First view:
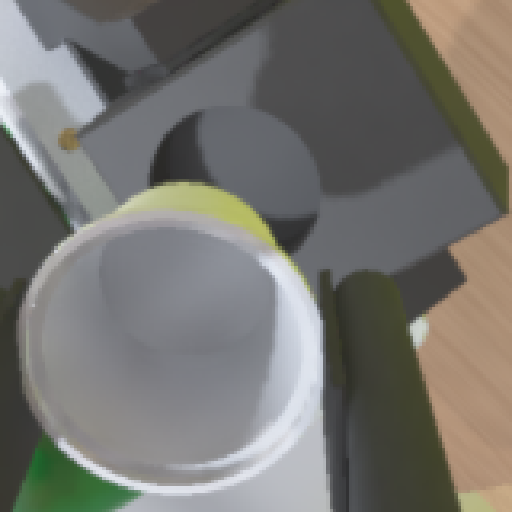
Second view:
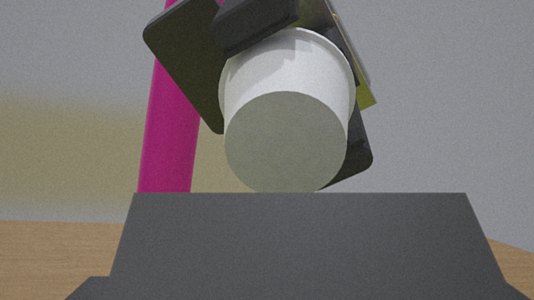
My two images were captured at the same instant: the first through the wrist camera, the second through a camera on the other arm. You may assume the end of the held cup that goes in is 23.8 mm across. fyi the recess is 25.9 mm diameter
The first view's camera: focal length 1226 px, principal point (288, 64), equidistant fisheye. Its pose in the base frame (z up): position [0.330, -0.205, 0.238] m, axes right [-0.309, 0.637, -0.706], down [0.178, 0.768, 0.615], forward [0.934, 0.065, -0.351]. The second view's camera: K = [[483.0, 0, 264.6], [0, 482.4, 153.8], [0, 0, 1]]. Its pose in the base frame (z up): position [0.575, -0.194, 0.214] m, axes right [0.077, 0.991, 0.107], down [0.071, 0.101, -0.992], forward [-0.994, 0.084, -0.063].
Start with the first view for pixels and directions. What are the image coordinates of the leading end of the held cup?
(186, 273)

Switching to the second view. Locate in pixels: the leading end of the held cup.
(284, 147)

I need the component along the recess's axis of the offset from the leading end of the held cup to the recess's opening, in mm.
28

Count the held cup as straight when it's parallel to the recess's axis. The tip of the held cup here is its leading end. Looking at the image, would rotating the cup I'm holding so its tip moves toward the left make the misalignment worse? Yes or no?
Yes

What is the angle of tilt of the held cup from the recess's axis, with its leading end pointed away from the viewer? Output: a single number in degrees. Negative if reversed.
-10

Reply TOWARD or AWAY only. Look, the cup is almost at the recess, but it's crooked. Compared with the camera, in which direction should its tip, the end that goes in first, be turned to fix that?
AWAY

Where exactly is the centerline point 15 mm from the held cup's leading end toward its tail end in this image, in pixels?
(285, 115)

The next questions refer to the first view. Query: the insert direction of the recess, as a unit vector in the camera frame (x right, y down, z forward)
[0.16, -0.22, 0.96]

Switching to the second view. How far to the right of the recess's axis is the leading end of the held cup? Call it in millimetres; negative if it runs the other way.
2

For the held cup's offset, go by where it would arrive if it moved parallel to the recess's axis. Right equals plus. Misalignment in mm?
2 mm

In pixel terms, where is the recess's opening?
(280, 268)

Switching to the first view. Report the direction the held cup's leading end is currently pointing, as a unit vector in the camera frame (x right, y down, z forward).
[-0.01, -0.17, 0.99]

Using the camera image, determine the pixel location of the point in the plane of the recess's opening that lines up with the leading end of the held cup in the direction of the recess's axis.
(232, 202)

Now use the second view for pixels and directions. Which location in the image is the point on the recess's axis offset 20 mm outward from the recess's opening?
(278, 179)

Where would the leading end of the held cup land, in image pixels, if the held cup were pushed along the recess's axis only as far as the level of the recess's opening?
(290, 263)

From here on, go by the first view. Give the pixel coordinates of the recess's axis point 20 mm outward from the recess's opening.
(202, 237)

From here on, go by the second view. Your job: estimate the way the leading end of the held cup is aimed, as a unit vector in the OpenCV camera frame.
[-0.05, 0.49, -0.87]

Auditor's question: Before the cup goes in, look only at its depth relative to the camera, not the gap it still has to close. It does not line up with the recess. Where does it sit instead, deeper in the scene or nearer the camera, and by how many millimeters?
Nearer the camera, 1 mm

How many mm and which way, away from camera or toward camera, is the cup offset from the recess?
1 mm toward the camera.

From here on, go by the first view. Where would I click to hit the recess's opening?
(233, 190)
